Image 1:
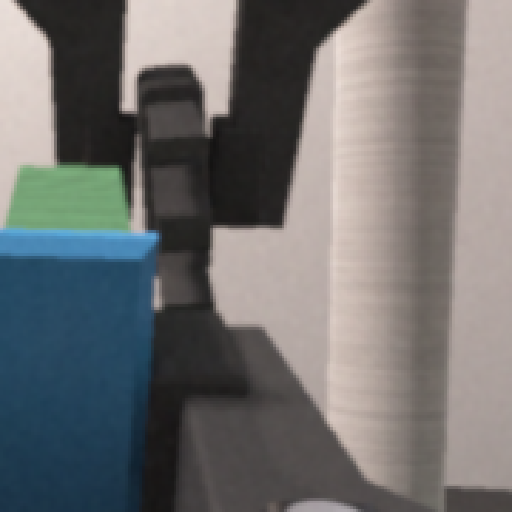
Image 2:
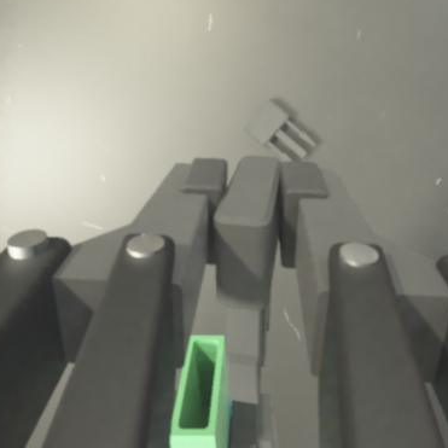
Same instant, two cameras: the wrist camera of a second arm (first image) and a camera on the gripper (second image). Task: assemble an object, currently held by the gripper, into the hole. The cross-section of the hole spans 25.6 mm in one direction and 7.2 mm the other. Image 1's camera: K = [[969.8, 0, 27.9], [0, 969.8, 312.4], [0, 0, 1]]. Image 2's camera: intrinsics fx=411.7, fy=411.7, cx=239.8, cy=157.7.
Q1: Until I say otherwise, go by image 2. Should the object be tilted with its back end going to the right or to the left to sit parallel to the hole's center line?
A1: Left
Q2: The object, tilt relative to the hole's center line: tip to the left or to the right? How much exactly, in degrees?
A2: 3.1° left
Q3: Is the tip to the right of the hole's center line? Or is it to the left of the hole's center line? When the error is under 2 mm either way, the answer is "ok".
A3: Right
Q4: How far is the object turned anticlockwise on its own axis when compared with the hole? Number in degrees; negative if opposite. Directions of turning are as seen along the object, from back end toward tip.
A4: -7.4
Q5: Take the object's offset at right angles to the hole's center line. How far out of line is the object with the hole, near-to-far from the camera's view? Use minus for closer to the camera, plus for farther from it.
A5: -6 mm
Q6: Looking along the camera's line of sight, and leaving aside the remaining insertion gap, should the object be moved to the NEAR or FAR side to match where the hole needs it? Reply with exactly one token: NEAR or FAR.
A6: FAR
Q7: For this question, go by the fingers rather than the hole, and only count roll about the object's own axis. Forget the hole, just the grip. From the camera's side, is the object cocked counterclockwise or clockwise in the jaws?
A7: clockwise
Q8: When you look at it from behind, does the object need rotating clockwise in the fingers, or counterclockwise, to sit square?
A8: counterclockwise
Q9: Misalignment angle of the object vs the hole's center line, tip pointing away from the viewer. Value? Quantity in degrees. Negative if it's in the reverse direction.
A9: -0.1
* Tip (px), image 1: [184, 233]
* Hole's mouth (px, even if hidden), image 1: [65, 298]
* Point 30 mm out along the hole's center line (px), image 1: [67, 222]
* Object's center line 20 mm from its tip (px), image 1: [177, 193]
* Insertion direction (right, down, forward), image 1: [-0.05, 0.36, -0.93]
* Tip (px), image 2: [251, 357]
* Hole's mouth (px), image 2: [200, 379]
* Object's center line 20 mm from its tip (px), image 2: [251, 288]
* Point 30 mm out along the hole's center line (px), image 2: [187, 284]
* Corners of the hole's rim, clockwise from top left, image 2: [193, 340], [218, 339], [208, 429], [177, 429]
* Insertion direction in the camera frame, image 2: [0.06, 0.92, 0.38]
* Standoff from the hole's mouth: 12 mm
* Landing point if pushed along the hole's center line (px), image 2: [253, 394]
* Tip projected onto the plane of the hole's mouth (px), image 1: [196, 265]
